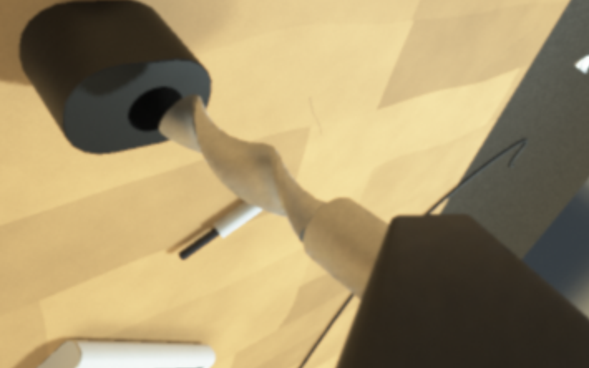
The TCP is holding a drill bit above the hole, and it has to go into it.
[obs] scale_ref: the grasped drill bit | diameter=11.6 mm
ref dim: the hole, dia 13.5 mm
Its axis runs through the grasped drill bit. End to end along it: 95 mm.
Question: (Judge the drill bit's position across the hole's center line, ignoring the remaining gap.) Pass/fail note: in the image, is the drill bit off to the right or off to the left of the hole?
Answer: Off to the right
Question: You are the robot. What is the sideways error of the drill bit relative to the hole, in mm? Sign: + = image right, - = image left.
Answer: +4 mm
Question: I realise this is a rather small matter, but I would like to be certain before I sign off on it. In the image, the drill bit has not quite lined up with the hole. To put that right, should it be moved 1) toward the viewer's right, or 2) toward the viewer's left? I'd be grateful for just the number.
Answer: 2
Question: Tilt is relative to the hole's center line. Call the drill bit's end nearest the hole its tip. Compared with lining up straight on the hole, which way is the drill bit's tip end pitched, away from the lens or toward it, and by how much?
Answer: Away from the lens, 17°
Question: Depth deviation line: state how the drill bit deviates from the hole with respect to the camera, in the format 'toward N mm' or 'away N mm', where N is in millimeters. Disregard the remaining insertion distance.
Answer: toward 5 mm
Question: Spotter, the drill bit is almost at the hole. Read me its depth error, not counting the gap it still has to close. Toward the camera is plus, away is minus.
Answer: +5 mm
